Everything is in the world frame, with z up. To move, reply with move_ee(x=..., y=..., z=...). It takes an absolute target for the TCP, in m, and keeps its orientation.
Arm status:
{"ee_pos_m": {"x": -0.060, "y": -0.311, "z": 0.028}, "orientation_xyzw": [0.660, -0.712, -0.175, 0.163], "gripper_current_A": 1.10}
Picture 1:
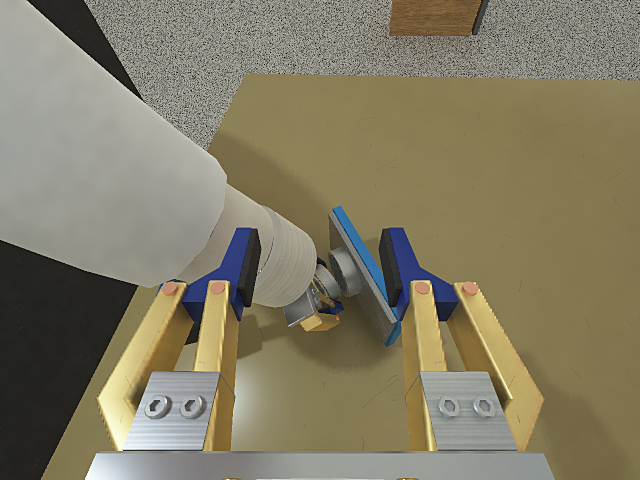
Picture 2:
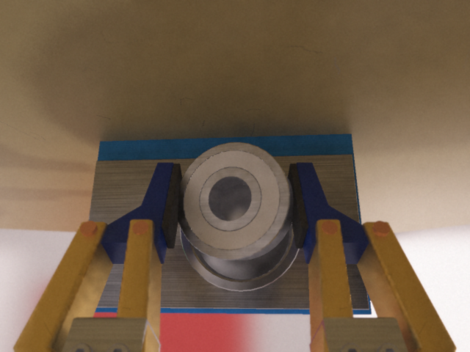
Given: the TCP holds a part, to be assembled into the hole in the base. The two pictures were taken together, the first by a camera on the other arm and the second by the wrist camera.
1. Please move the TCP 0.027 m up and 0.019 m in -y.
move_ee(x=-0.060, y=-0.330, z=0.055)

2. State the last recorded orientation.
[0.660, -0.712, -0.175, 0.163]
